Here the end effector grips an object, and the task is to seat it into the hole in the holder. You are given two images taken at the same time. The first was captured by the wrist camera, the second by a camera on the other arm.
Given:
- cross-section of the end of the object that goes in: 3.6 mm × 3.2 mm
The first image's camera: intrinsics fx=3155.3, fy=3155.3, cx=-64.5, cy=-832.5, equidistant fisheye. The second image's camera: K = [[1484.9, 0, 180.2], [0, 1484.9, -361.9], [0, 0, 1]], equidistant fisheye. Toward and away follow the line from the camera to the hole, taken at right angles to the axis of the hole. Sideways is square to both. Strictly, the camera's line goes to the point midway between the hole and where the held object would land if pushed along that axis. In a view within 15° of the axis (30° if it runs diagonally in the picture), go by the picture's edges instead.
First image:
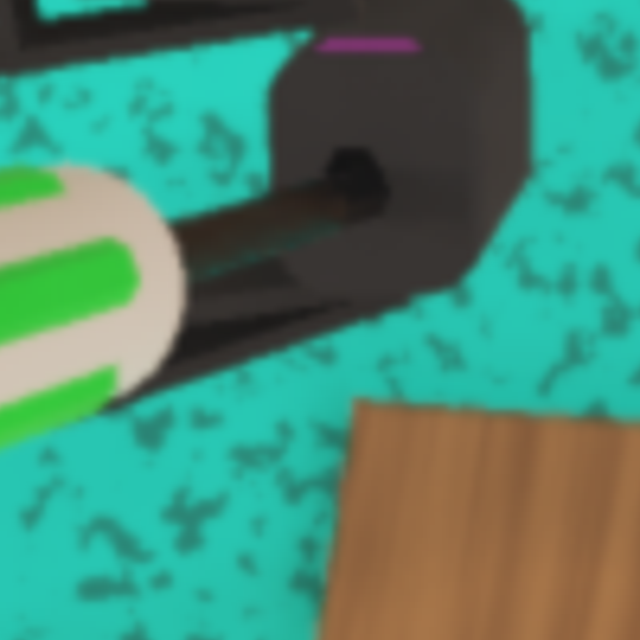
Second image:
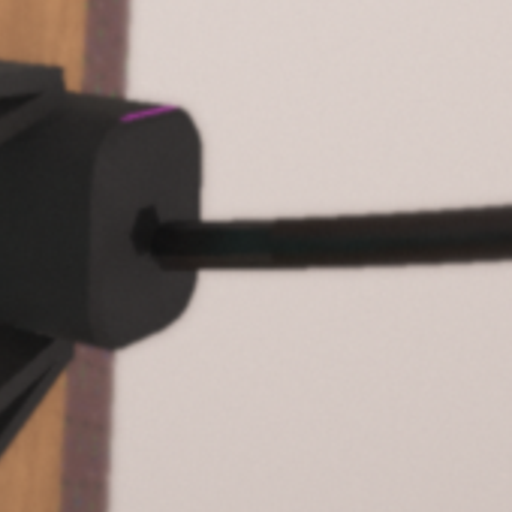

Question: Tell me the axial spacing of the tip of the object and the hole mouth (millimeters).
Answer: 1 mm
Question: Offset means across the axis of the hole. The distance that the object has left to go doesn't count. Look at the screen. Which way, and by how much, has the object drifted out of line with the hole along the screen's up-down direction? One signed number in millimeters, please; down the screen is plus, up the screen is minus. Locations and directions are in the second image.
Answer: +1 mm
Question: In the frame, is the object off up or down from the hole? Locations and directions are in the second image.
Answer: down
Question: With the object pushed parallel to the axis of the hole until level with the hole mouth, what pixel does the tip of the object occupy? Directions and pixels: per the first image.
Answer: (368, 189)
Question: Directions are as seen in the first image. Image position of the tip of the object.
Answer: (365, 193)
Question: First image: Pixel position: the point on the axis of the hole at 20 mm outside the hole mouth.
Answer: (277, 264)
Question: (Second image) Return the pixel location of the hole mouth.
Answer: (145, 230)
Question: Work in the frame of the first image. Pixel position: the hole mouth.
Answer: (353, 171)
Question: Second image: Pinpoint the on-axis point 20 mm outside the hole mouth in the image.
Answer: (413, 274)
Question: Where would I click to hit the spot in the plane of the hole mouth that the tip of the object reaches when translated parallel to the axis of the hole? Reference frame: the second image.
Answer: (152, 244)
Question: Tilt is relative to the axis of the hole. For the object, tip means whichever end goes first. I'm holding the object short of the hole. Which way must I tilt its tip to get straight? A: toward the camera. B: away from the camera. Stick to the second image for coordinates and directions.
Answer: A
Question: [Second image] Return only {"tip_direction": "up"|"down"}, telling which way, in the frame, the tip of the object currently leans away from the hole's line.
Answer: {"tip_direction": "down"}
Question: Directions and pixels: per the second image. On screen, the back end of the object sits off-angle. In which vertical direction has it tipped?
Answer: Up
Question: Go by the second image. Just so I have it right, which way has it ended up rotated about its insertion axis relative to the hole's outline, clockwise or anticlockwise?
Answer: Anticlockwise
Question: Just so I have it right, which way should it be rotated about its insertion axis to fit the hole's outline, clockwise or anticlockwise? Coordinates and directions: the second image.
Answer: Clockwise
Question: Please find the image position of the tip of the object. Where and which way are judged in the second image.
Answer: (162, 245)
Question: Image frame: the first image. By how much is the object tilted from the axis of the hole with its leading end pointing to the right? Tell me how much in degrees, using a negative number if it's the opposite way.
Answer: 4.8
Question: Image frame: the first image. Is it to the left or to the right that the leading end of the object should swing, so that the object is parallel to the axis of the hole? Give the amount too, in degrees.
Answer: Left, 4.8 degrees
